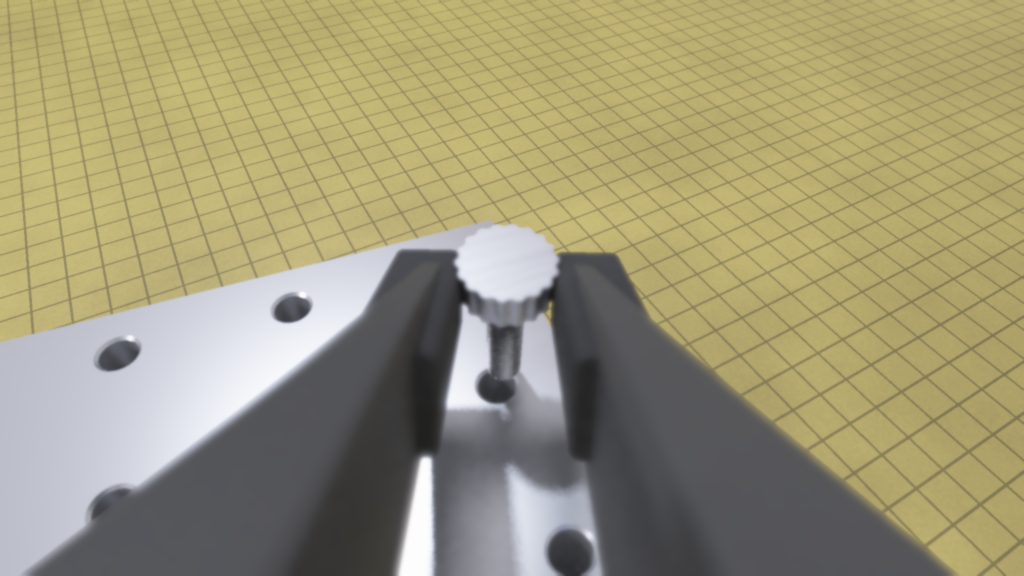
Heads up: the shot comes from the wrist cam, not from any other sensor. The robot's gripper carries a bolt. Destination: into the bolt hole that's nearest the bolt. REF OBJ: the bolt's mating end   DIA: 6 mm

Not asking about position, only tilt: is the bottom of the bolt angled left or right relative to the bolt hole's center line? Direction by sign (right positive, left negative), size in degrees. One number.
-1
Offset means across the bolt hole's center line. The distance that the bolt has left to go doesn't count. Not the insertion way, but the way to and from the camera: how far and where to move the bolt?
2 mm closer to the camera
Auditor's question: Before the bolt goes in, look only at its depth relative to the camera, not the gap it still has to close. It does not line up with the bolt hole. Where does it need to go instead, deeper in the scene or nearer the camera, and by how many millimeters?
Nearer the camera, 2 mm
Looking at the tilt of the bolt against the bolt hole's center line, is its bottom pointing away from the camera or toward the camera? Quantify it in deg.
Away, 3 deg
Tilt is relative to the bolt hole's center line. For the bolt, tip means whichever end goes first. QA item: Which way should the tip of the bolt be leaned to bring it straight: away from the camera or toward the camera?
The tip should be leaned 3° toward the camera.
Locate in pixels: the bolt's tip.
[503, 366]
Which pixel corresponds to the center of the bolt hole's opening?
[497, 384]
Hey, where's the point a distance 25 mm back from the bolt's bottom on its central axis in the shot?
[506, 272]
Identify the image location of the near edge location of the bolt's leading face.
[503, 380]
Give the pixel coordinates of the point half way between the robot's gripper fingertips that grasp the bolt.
[507, 290]
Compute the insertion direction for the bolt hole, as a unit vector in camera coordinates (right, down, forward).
[-0.02, 0.67, 0.74]
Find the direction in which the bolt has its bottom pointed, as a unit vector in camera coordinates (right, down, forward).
[-0.03, 0.63, 0.77]
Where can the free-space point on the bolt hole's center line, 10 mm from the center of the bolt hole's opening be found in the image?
[497, 350]
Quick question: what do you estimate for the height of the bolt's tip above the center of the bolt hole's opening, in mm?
3 mm
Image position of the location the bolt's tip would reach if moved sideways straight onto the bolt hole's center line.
[497, 376]
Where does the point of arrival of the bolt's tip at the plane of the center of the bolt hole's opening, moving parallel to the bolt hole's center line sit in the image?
[503, 374]
